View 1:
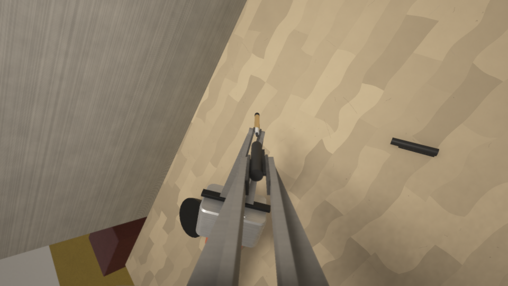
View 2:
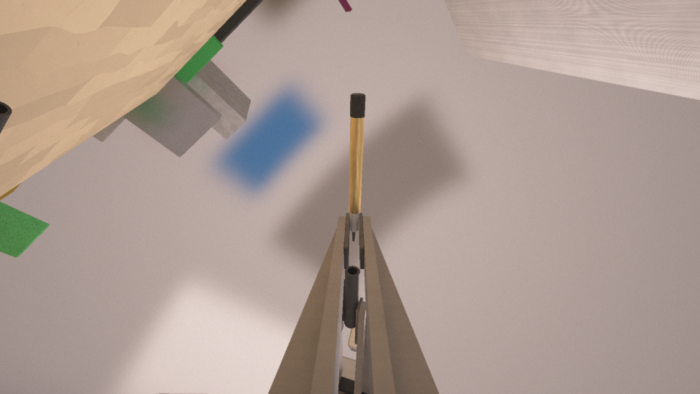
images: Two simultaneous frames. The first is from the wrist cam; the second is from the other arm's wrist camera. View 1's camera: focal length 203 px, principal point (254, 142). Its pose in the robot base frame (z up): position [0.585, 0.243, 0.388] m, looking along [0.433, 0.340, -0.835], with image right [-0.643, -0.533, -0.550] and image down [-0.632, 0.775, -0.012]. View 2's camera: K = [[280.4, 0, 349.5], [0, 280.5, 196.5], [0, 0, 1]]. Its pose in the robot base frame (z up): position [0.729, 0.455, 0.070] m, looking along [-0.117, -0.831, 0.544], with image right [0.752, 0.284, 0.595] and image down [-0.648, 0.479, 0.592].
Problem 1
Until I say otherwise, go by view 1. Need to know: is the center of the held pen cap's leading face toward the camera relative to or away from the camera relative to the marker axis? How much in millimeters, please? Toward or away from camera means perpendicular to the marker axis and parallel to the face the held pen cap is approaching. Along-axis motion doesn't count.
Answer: Away, 0.4 mm

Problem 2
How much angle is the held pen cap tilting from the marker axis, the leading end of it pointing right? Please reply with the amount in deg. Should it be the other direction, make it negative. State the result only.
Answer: 0

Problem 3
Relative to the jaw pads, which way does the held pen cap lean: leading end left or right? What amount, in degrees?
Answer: 0 deg

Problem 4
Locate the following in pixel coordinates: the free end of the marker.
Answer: (256, 136)

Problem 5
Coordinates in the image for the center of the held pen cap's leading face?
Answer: (256, 145)

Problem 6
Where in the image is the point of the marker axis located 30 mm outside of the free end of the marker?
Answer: (256, 146)

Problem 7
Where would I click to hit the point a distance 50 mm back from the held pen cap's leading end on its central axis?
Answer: (256, 171)

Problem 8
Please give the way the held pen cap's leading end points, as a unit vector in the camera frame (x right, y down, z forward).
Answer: [0.02, -0.39, 0.92]

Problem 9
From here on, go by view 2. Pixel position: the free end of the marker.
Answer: (353, 240)

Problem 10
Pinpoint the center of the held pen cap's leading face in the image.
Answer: (352, 270)

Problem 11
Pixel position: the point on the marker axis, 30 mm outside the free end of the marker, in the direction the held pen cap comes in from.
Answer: (352, 273)

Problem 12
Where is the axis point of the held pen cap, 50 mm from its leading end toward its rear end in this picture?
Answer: (351, 317)

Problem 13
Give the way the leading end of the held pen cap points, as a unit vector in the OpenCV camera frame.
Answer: [0.02, -0.87, -0.49]

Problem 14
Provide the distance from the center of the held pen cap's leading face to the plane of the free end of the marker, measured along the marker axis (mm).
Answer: 26.8 mm

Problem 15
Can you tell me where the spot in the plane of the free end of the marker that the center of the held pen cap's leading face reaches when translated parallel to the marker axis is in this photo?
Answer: (353, 241)

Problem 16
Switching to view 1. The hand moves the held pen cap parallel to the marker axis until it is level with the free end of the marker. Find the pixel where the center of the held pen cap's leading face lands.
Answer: (256, 136)

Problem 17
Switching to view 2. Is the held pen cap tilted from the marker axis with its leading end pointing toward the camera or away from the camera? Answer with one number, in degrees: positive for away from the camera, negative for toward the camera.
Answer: 0

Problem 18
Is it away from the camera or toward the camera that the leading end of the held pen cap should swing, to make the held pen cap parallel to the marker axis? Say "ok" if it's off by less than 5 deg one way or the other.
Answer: ok
